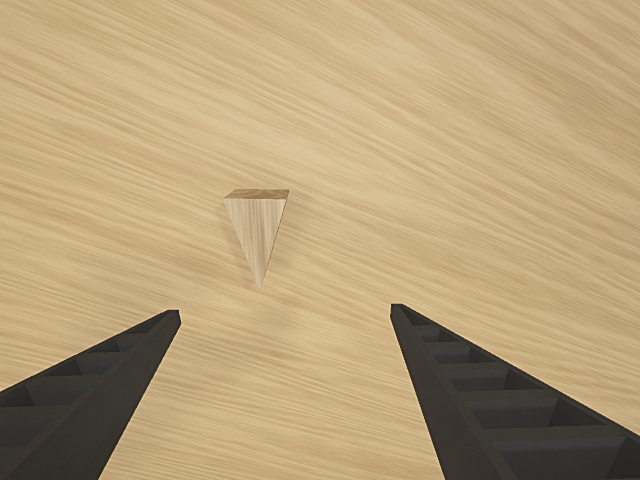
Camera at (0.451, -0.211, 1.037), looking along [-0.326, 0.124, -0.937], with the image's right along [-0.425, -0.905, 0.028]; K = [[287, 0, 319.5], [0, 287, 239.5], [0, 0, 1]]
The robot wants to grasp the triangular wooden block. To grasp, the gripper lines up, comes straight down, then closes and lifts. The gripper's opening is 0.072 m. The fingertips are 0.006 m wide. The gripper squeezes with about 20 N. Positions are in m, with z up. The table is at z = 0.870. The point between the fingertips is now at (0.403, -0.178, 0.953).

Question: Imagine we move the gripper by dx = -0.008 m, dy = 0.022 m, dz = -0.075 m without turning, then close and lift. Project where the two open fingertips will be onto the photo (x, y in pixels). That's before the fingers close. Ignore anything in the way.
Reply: (210, 266) and (329, 263)

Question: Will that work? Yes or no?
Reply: Yes
